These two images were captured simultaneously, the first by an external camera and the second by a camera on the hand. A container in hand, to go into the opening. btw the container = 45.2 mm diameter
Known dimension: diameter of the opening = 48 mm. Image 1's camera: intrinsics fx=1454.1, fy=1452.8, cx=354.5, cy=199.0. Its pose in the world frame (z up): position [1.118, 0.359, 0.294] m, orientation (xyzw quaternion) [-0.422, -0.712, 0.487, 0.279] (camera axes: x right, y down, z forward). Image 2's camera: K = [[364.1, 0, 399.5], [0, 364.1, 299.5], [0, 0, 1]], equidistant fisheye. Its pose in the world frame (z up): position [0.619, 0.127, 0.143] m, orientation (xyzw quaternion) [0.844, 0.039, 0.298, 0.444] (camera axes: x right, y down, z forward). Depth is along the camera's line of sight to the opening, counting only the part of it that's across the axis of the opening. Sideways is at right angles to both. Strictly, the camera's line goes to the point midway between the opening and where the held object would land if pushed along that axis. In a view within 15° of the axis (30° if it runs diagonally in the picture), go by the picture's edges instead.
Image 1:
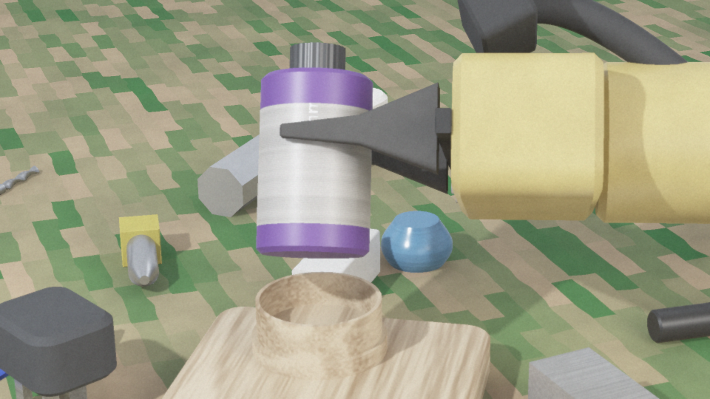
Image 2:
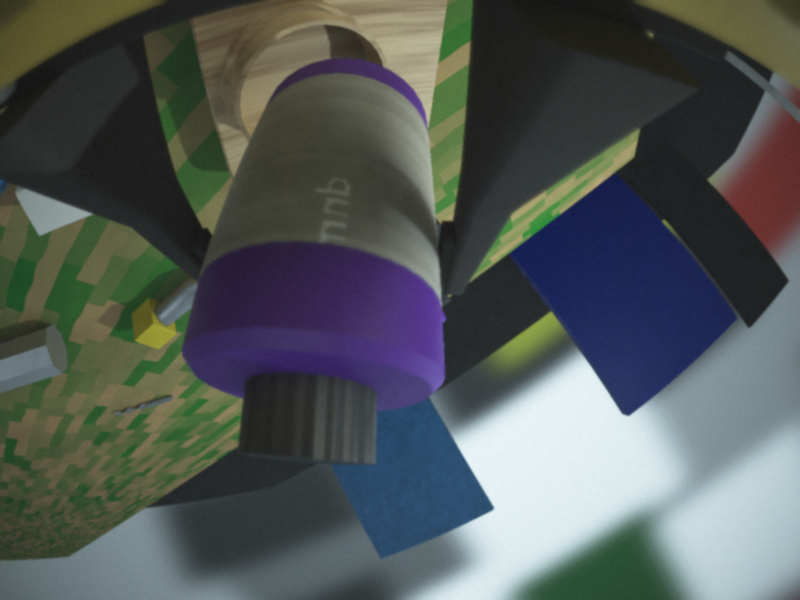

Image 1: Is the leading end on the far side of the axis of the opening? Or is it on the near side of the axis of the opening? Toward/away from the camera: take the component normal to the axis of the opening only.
near side
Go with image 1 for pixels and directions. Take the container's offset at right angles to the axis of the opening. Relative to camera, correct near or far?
Far
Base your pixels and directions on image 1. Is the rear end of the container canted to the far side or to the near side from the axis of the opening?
far side
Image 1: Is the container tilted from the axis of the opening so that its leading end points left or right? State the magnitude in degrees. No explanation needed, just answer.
left, 3°
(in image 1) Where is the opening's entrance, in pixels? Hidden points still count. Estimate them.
(318, 298)
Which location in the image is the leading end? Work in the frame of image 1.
(312, 255)
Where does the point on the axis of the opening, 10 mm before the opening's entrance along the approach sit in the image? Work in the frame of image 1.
(318, 275)
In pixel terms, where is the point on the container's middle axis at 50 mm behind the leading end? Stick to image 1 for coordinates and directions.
(315, 131)
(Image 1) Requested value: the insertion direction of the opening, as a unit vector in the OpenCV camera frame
[0.01, 0.93, 0.37]
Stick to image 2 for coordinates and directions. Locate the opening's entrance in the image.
(316, 96)
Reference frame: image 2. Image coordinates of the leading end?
(345, 126)
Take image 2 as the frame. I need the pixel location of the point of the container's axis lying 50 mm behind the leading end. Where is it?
(321, 280)
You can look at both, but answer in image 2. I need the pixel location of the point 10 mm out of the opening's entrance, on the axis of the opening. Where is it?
(326, 109)
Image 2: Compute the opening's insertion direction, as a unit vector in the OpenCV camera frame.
[-0.47, -0.77, 0.43]
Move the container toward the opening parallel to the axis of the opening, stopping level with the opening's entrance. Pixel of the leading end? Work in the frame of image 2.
(322, 98)
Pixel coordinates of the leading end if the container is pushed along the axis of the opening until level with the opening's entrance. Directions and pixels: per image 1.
(313, 299)
